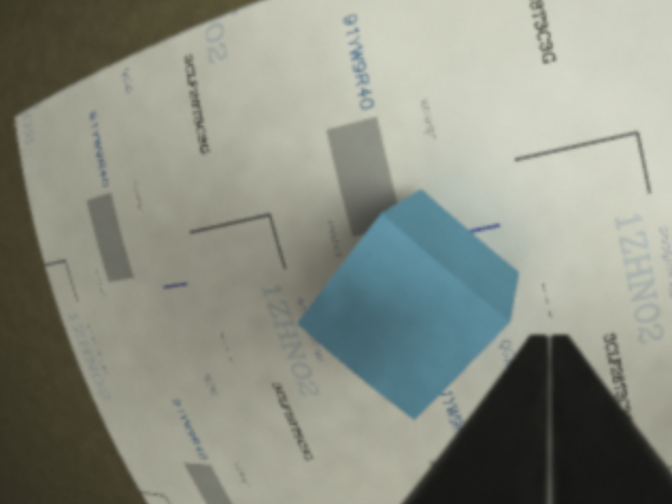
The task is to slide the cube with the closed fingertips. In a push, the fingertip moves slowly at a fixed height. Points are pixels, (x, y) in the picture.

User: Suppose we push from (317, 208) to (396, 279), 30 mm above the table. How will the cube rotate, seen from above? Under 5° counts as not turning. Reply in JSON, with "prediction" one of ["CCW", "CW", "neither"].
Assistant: {"prediction": "neither"}
